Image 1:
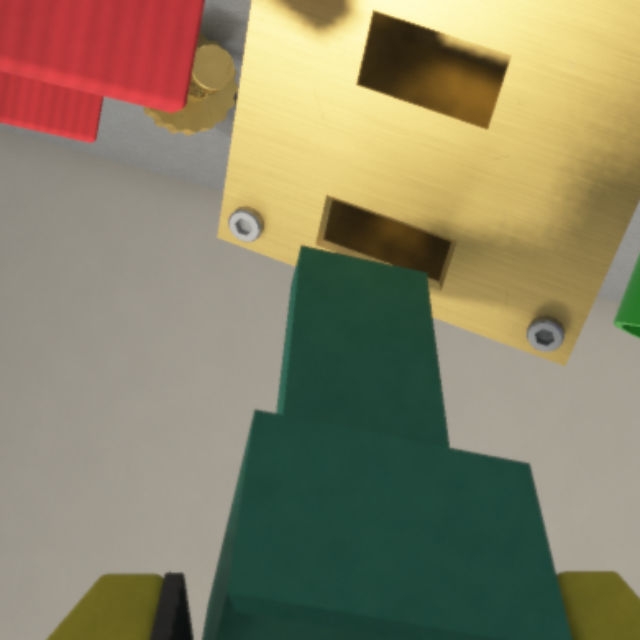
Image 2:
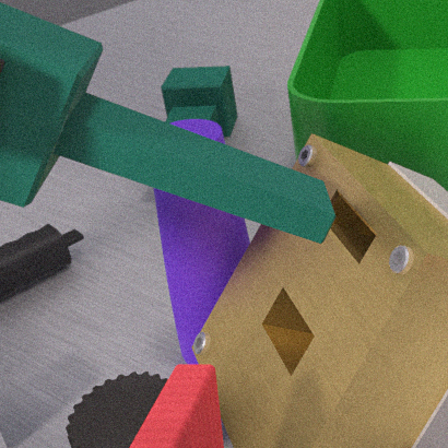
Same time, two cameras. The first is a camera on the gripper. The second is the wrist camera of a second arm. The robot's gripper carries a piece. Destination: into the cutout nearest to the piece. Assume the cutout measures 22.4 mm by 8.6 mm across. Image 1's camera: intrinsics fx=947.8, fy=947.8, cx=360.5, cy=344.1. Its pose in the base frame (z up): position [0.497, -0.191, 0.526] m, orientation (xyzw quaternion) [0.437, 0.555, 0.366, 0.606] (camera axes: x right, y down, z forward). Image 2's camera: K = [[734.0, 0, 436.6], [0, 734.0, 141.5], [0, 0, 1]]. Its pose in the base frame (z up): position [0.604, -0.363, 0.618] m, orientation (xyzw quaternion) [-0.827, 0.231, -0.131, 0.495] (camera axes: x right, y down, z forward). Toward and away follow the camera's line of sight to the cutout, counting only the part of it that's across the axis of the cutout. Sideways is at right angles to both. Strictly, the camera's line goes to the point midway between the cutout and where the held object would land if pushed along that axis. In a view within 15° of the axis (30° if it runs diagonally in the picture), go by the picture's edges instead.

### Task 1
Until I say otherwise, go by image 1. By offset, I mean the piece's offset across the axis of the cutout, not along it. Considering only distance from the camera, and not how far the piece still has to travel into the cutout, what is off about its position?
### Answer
It is too far from the camera
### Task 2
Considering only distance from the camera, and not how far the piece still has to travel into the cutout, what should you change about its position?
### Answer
Move it closer to the camera
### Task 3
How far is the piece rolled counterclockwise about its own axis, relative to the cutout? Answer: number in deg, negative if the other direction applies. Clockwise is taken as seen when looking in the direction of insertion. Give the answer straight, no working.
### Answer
-1
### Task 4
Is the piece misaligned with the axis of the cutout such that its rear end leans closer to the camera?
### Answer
yes
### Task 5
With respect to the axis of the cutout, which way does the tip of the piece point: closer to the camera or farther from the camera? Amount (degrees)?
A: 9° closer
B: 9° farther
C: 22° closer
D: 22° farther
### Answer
B
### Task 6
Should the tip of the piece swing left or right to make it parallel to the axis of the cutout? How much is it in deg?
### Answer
16° right
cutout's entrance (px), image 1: x=384, y=243
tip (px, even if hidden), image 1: x=358, y=277
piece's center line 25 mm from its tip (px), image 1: x=359, y=358
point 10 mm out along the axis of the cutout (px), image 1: x=367, y=269
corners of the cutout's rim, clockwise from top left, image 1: x=330, y=201, x=450, y=244, x=437, y=284, x=321, y=242
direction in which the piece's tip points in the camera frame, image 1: [0.00, -0.54, 0.84]
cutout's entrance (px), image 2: x=346, y=227
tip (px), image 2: x=324, y=211
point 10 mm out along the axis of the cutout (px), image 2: x=315, y=217
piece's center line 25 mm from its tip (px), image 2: x=228, y=177
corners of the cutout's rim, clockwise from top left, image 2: x=336, y=193, x=373, y=235, x=356, y=264, x=321, y=220
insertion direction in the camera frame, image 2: [0.70, 0.32, 0.64]
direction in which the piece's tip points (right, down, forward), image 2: [0.85, 0.36, 0.37]
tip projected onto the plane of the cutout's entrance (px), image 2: x=353, y=221
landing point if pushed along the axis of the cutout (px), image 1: x=374, y=253
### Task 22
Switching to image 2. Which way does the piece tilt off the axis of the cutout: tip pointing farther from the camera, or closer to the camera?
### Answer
closer
